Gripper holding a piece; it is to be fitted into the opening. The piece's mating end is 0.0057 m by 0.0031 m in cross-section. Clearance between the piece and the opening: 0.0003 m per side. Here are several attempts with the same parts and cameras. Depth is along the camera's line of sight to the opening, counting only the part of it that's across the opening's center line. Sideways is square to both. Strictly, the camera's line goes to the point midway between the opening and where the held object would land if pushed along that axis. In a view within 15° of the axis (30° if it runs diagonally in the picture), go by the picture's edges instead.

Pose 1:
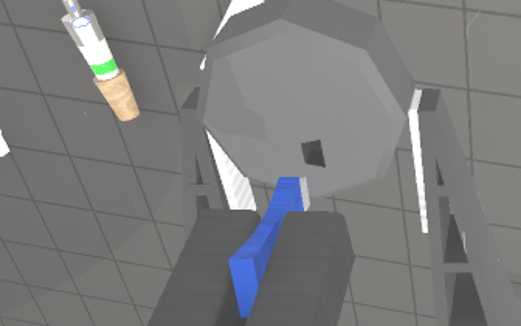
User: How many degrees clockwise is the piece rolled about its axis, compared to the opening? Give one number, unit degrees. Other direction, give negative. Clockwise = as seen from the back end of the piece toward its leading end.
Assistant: 0

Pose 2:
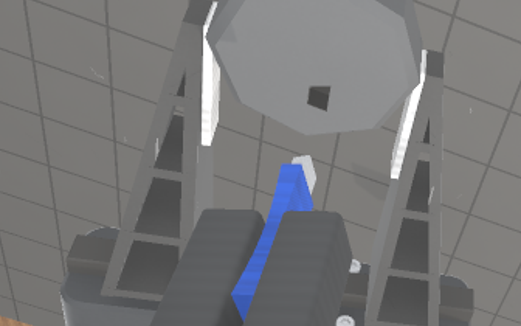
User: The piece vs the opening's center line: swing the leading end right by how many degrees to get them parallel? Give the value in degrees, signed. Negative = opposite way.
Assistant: -6
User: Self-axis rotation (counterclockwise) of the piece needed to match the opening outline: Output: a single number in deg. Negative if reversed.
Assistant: -18
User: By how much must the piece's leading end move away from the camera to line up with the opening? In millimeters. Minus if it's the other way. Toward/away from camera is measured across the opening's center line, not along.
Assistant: 1.3

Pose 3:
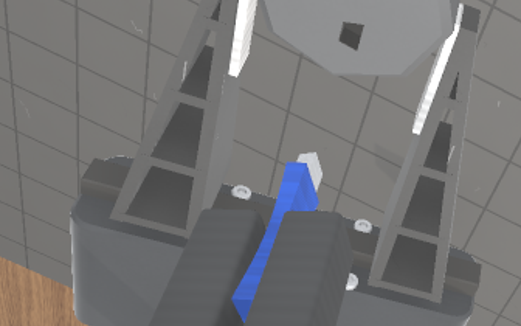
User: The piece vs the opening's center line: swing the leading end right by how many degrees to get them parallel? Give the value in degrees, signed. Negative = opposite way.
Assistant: -1
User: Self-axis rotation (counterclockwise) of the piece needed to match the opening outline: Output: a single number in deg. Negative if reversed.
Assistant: -22
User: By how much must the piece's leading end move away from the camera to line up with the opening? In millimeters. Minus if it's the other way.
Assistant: -8.2

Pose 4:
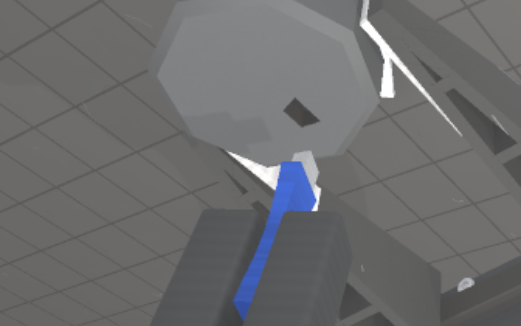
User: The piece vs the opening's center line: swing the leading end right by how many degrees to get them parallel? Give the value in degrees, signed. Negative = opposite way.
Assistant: -5
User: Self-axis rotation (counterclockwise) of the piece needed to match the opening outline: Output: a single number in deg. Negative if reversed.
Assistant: 29
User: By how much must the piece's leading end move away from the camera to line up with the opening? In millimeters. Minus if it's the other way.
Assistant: -1.8

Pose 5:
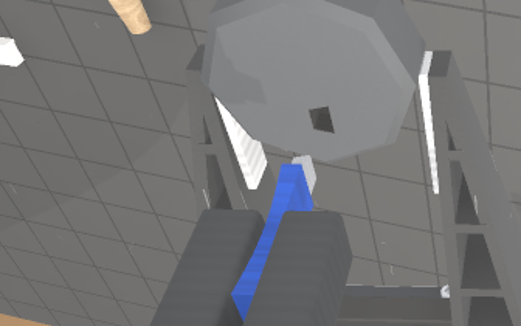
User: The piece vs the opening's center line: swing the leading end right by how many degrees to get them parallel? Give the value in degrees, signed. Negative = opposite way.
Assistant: 0
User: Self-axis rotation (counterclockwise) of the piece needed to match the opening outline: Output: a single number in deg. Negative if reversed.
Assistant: 0
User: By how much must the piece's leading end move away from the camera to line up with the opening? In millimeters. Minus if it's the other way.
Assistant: 0.0

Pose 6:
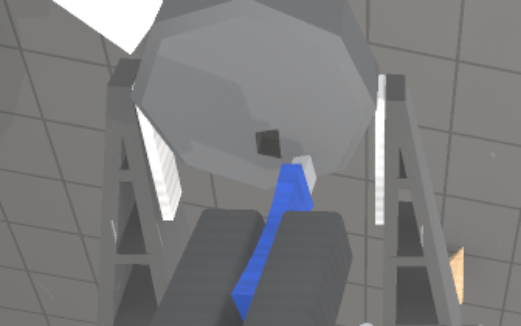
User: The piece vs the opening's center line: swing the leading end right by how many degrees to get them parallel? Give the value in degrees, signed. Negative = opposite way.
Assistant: -7
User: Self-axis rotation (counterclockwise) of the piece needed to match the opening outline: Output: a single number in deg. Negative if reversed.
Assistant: -8
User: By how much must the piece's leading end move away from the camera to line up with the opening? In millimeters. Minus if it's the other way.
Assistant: -2.1

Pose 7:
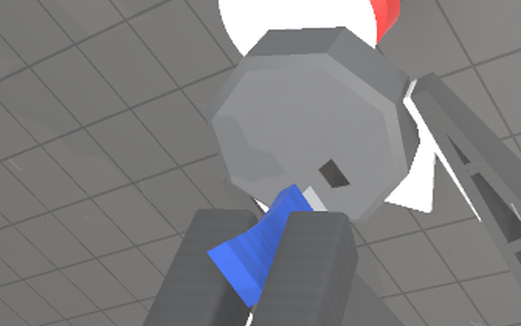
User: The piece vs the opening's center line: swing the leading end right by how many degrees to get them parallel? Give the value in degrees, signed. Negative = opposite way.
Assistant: -8
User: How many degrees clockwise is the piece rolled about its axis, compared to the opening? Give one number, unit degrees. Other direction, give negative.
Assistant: -3
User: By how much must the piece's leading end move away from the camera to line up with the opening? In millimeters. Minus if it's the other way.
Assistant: 0.6

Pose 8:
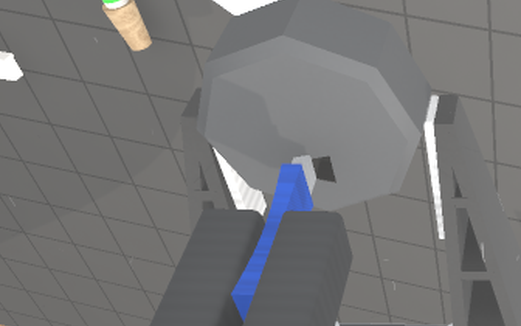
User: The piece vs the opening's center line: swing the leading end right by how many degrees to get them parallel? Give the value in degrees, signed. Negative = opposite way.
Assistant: 0
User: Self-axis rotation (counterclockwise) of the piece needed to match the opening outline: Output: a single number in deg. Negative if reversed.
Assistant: 0
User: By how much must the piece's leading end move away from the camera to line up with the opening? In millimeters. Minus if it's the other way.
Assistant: 0.9
